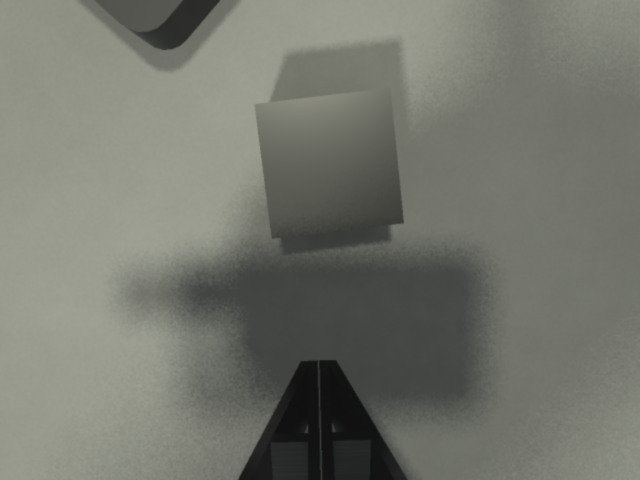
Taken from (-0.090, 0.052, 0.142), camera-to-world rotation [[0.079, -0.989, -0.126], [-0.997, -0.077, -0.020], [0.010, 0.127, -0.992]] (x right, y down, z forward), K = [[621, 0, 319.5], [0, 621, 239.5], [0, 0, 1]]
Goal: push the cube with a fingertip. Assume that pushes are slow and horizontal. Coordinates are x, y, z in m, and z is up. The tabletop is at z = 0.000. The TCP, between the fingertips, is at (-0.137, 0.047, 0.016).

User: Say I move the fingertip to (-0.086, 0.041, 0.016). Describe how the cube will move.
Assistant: It slides, and turns counterclockwise by about 35° (seen from above).
